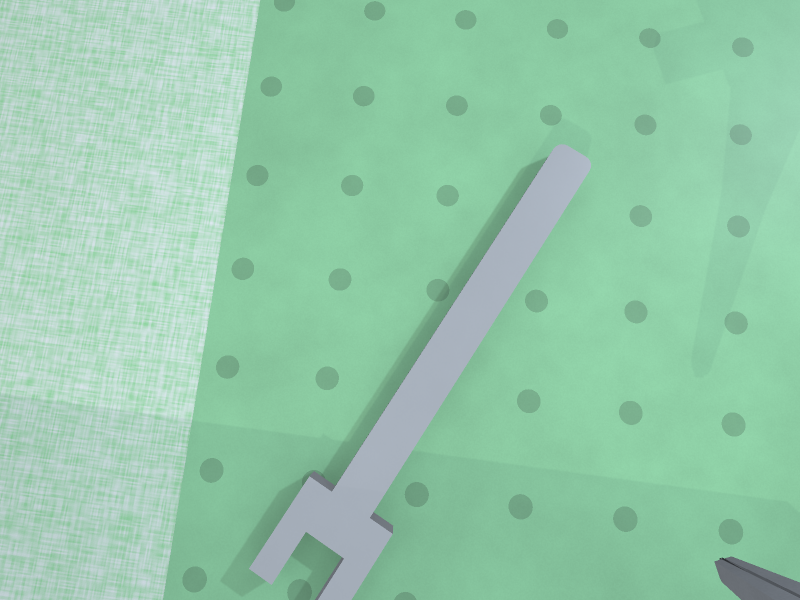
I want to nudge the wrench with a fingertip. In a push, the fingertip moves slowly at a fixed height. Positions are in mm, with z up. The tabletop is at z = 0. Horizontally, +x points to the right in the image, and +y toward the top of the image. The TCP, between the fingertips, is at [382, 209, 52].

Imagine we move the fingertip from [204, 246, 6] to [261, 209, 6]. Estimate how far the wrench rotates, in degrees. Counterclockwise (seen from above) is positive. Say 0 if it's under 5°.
19
